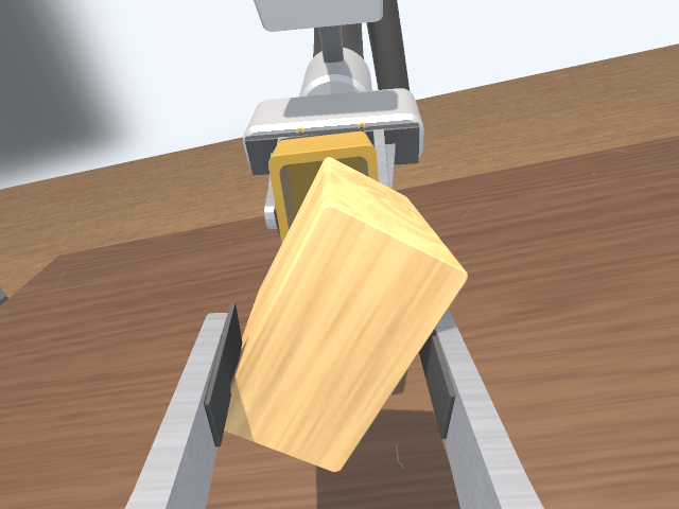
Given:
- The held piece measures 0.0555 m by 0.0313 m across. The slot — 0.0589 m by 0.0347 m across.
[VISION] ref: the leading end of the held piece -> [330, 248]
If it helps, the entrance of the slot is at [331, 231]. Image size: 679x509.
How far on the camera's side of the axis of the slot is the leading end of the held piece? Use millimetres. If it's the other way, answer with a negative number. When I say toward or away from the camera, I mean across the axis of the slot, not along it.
5

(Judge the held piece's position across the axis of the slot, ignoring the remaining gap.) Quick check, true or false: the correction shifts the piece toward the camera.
False

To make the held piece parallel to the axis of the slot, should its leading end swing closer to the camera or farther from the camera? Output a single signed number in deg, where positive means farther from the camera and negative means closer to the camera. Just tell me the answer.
-4

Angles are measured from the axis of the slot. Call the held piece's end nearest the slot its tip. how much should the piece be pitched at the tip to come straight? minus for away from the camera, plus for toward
+4°

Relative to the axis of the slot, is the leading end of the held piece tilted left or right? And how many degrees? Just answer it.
1 degree right

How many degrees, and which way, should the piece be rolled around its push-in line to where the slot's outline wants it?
34° counterclockwise.

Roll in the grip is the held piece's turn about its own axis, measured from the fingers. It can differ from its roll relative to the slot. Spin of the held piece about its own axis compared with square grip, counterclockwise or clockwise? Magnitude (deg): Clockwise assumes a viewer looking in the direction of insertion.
28 degrees clockwise
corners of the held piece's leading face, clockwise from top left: [327, 156], [408, 199], [333, 328], [257, 295]
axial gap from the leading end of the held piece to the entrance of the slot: 31 mm
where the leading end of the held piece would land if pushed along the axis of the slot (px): [329, 219]
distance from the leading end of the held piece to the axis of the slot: 5 mm
